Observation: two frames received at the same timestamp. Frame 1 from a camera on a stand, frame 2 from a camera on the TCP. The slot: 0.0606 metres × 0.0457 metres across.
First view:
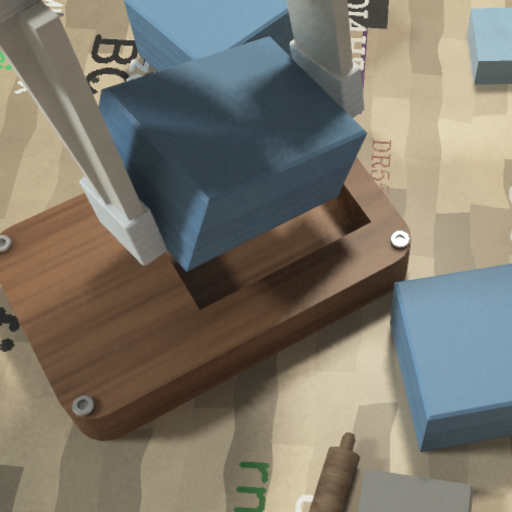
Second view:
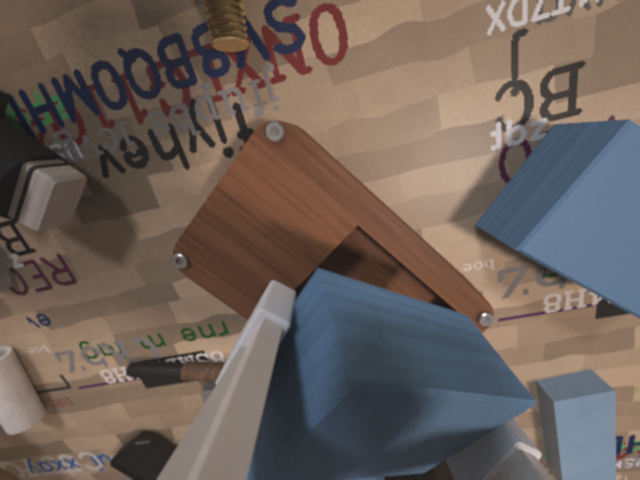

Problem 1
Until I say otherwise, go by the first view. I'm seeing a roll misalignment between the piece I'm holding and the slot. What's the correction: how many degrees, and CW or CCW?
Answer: 11.3° CW
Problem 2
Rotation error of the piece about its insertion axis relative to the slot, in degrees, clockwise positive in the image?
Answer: -11.3
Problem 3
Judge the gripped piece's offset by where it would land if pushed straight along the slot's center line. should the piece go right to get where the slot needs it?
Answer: yes
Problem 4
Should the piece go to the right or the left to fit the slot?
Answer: It should go to the right.
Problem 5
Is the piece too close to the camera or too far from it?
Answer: Too close
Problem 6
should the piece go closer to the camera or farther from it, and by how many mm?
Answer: farther from the camera, 3.3 mm
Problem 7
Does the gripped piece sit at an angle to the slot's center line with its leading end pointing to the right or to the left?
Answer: Left
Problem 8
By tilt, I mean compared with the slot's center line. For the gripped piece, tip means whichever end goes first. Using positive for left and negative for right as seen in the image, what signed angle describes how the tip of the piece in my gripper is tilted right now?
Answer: 19.8°
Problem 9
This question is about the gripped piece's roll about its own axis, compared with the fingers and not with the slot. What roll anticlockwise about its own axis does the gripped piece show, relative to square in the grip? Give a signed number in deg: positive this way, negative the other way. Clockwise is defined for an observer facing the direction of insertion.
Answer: -0.3
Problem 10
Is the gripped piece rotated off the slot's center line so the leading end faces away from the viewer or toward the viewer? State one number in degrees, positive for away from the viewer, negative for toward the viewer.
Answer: -5.8
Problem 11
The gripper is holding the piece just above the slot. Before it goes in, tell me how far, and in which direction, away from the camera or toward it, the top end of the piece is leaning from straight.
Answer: 5.8 degrees, away from the camera
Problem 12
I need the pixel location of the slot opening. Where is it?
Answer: (252, 211)
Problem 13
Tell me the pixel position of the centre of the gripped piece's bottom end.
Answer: (219, 182)
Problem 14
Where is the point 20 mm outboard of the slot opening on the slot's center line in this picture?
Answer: (246, 174)
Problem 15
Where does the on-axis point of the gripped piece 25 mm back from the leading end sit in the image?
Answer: (238, 120)
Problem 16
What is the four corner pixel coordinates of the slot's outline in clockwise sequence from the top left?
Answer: (134, 200), (299, 123), (371, 222), (199, 310)
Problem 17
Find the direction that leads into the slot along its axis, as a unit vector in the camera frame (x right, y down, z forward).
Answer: [-0.03, 0.47, 0.88]
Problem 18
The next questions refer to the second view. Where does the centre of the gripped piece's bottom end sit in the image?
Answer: (361, 338)
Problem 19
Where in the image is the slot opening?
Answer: (373, 311)
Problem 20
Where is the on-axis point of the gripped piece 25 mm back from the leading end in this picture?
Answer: (393, 425)
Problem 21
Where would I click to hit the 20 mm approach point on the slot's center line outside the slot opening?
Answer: (380, 347)
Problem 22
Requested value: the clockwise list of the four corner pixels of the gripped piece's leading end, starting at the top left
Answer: (318, 269), (461, 314), (387, 381), (252, 365)
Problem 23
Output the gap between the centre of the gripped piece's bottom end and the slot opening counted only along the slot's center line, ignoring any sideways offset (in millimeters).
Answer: 22.8 mm
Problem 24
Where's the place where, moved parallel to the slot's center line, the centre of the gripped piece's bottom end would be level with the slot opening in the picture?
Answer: (356, 299)
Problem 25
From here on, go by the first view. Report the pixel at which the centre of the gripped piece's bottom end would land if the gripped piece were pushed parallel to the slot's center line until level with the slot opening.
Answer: (227, 224)
